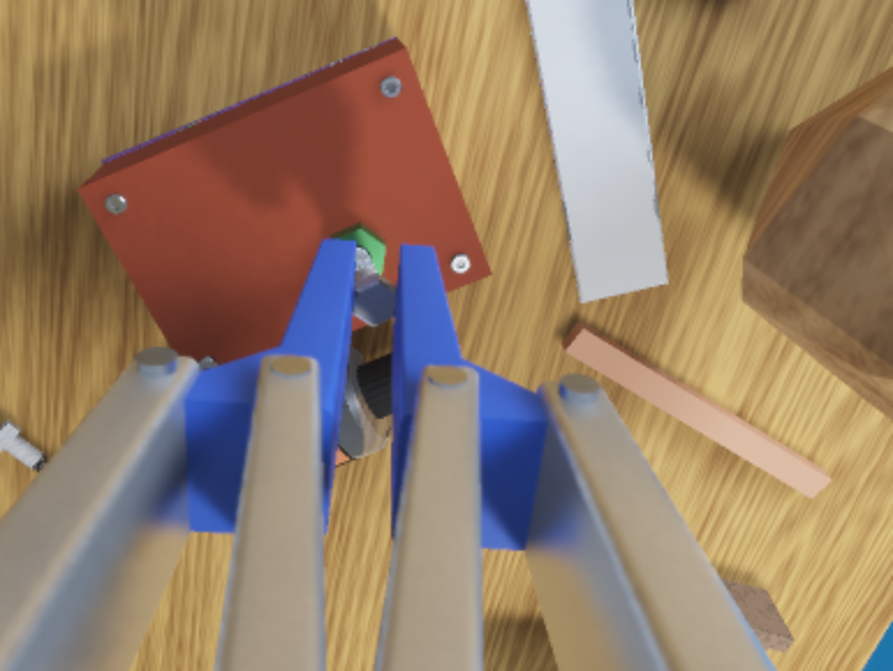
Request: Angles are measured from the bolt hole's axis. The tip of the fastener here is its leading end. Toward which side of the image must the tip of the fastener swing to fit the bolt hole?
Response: Right

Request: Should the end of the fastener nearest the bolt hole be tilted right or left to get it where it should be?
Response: right

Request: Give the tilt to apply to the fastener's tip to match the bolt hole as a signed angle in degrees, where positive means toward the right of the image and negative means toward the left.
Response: +6°
